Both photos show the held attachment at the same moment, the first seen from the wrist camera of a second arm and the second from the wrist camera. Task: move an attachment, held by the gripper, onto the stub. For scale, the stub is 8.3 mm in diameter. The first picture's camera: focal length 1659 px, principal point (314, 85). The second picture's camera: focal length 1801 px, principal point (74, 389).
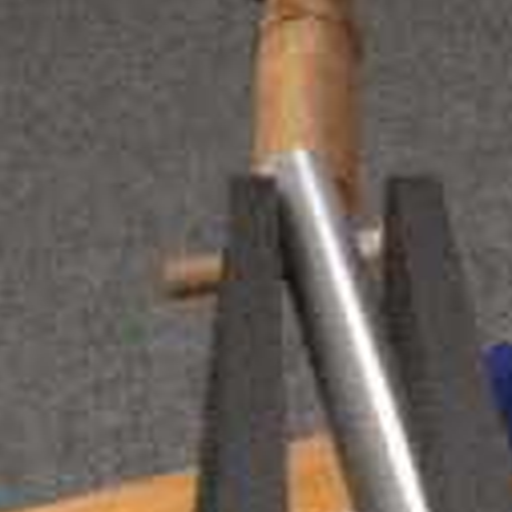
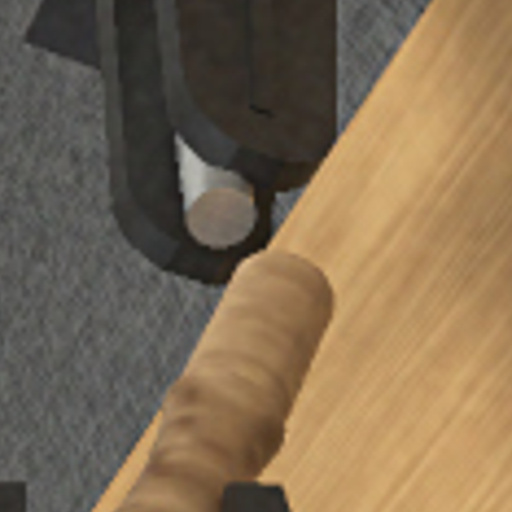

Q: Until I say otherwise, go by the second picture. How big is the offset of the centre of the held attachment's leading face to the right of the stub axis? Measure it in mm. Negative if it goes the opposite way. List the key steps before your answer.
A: Leading end at (283, 293), stub at (221, 217)
Gap along the axis ≈ 7.5 mm
Pushed straight on, it lands at (276, 259)
Its miss has a component of 47.1 px to the right
Scale that way ≈ 8.33 px/mm
Offset = 47.1 / 8.33 = 5.7 mm
Answer: 5.7

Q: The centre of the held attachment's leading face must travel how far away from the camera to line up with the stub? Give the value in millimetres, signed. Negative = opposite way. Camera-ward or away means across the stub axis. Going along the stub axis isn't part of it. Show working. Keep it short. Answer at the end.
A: The second picture: leading end at (283, 293), stub at (221, 217)
The first picture: leading end at (305, 206), stub at (295, 179)
Let g be the gap along the axis, d the offset away from the second picture's camera, and s the offset to the right in the second picture
s ≈ 5.7 mm
In the second picture it looks 10.1 mm out along the axis: 0.54 g + 0.84 d - 0.02 s = 10.1
In the first picture it looks -3.3 mm out along the axis: 0.57 g - 0.64 d - 0.51 s = -3.3
Solving: g = 7.5 mm, d = 7.3 mm
Answer: -7.3

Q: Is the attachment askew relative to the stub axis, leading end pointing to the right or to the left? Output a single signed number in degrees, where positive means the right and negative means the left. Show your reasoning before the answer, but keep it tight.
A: Leading end at (283, 293)
30 mm back along its center line: (208, 452)
If it were straight, that would be at (316, 455)
The difference has a component of 105.4 px to the left
At about 9.49 px/mm, that's 105.4 / 9.49 = 11.1 mm
Its rear end leans asin(11.1 / 30) = 22° that way, so its leading end points to the right
Answer: 22
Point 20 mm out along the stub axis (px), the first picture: (265, 88)
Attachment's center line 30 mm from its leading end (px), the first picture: (308, 18)
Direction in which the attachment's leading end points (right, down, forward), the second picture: [0.35, -0.60, 0.72]
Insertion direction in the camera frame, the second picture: [-0.02, -0.61, 0.79]
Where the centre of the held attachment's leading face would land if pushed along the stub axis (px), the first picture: (317, 243)

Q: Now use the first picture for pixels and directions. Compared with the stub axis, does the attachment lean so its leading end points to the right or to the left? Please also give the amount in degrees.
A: Left, 15°

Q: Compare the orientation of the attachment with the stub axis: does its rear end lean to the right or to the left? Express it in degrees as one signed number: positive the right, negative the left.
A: 15

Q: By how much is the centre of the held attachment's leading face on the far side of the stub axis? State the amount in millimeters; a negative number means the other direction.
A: 9.3
